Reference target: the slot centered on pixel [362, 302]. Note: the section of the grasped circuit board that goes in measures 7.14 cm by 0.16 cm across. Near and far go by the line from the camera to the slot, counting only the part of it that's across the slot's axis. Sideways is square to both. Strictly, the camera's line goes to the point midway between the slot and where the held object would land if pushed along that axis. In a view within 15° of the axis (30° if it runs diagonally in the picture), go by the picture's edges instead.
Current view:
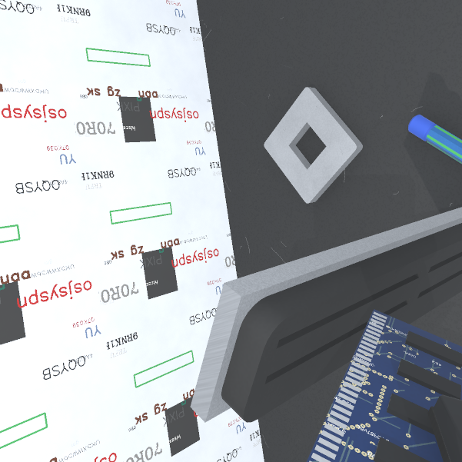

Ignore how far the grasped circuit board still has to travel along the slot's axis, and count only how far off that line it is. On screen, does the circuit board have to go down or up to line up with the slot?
Up
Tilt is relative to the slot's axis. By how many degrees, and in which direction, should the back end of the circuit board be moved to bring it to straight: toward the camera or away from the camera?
17°, toward the camera
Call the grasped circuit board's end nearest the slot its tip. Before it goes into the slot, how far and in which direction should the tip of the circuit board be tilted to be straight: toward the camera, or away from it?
17° away from the camera
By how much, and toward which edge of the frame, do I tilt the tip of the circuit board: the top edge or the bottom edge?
12° toward the top edge
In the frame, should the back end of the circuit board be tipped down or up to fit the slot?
down
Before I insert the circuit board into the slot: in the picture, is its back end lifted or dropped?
Lifted
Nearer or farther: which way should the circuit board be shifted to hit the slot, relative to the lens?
Farther
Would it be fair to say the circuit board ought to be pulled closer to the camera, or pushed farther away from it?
pushed
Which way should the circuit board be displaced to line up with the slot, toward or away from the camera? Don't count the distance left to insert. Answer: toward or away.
away
